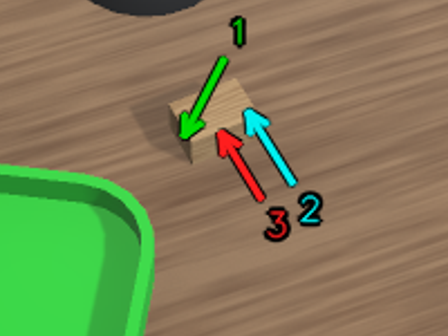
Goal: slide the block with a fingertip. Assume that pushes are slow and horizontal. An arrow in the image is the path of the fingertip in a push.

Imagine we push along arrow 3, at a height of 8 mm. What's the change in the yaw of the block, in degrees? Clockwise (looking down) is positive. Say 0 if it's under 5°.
0
